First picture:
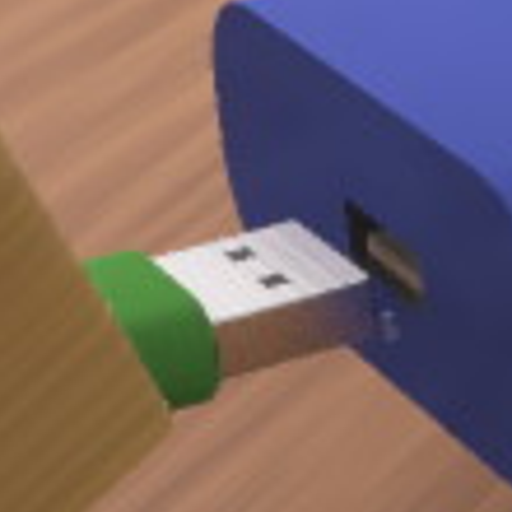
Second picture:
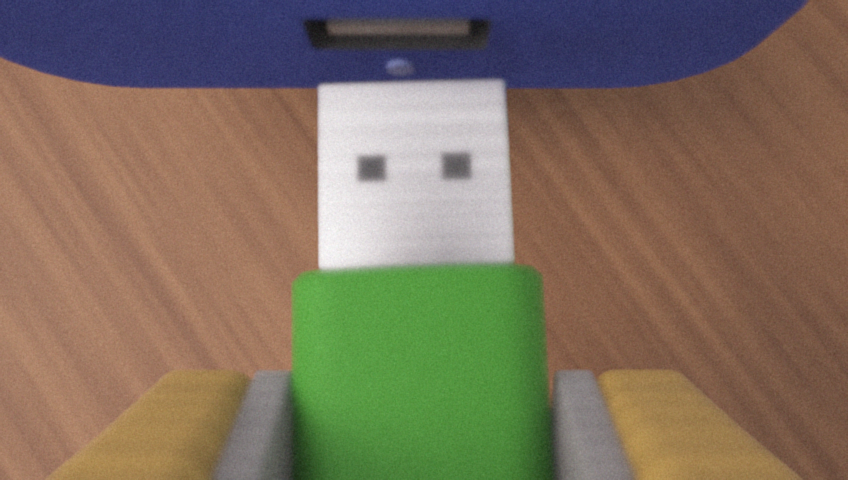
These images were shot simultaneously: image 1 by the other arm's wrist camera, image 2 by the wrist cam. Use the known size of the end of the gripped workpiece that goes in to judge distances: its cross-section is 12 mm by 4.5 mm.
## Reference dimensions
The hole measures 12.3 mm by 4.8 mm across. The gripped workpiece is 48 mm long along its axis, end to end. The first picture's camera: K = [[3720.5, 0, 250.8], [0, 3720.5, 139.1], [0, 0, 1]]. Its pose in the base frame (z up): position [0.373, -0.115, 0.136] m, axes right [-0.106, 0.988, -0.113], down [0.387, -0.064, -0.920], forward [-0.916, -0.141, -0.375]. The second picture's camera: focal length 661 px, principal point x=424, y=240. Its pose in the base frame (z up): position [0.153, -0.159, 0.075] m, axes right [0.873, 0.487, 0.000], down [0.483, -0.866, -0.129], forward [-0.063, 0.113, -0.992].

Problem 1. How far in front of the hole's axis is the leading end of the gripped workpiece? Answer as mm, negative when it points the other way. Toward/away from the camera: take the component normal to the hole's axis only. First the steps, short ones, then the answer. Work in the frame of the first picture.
The first picture: tip at x=336, y=276, hole at x=384, y=257
The second picture: tip at x=412, y=92, hole at x=397, y=35
Let g be the gap along the axis, d the offset away from the first picture's camera, and s the offset downward in the first picture
s ≈ 0.4 mm
In the first picture it looks 3.5 mm out along the axis: 0.94 g + 0.35 d = 3.5
In the second picture it looks 1.0 mm across the axis (right is positive): -0.88 d + 0.47 s = 1.0
Solving: g = 4.1 mm, d = -0.9 mm
Final answer: +0.9

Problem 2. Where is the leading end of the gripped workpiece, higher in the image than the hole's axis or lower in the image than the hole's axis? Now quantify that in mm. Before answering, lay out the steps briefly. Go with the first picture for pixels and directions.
Tip at x=336, y=276, hole at x=384, y=257
Gap along the axis ≈ 4.1 mm
Pushed straight in, it lands at x=390, y=261
Its miss has a component of 6.0 px toward the bottom of the picture
Scale that way ≈ 14.67 px/mm
Offset = 6.0 / 14.67 = 0.4 mm
Final answer: 0.4 mm lower

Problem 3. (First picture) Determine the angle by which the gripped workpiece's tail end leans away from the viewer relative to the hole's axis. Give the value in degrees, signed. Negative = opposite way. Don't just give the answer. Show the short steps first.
If it were straight, the gripped workpiece would be seen about 70° from end-on
It's seen about 68° from end-on
Its tail end leans 70 - 68 = 2° toward the viewer, so its tip points away from the viewer
Final answer: -2
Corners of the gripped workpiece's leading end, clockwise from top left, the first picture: x=295, y=218, x=372, y=275, x=378, y=337, x=301, y=277
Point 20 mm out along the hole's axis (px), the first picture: x=113, y=333
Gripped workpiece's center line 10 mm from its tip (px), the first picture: x=202, y=314
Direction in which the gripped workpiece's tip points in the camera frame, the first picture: [0.90, -0.24, 0.36]
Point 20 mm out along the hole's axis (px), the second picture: x=396, y=333
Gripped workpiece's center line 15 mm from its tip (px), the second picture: x=418, y=318
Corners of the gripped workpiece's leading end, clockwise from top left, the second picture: x=316, y=82, x=506, y=77, x=498, y=101, x=327, y=106
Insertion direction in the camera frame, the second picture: [0.00, -0.99, 0.13]
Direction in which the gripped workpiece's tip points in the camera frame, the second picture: [-0.03, -0.99, 0.15]
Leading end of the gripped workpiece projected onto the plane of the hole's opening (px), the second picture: x=412, y=34
